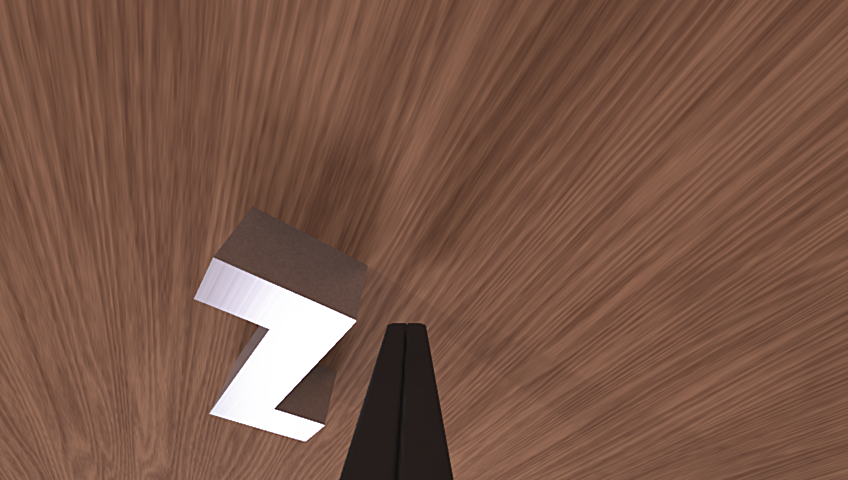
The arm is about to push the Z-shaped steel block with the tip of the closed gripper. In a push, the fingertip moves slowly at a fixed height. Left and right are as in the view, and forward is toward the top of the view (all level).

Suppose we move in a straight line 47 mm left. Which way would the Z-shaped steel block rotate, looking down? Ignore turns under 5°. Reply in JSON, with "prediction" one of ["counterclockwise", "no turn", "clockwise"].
{"prediction": "counterclockwise"}
